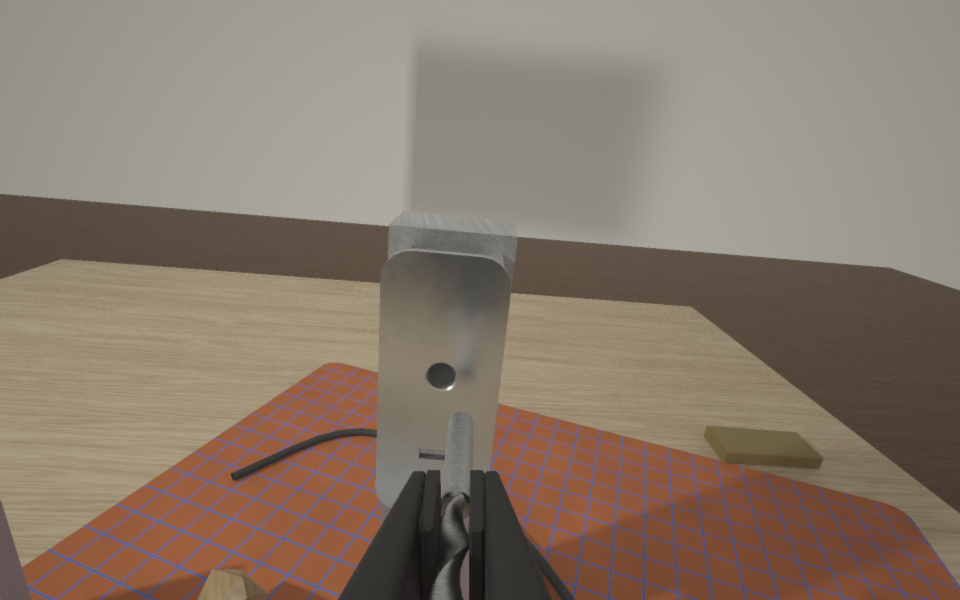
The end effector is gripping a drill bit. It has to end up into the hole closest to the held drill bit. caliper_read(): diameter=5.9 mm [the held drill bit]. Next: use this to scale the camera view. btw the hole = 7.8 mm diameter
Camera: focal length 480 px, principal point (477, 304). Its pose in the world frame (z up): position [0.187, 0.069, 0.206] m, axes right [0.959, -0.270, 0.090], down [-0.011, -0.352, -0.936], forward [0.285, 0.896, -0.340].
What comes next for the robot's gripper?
Tilt the drill bit's tail end 9° to the far side, pivoting on its leading end. Shift the drill bit 6.6 mm left and 4.9 mm to the near side. Then slide it straight in.

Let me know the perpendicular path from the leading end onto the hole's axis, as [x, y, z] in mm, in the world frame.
[-6.2, 1.8, 5.1]

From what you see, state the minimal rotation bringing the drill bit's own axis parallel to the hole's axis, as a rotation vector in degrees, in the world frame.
[9, -3, 0]

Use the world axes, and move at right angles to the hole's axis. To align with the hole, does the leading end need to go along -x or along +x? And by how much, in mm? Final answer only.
-x, 6.2 mm

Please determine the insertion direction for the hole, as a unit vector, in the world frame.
[0.29, 0.96, 0.00]
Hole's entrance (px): (441, 377)
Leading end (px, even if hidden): (461, 421)
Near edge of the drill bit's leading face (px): (462, 412)
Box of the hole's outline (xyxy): [426, 363, 455, 389]
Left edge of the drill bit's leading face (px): (452, 420)
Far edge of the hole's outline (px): (439, 389)
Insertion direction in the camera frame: [0.01, -0.34, 0.94]
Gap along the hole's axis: 12.3 mm
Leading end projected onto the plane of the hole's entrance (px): (463, 395)
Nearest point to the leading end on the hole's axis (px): (436, 401)
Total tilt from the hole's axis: 9°
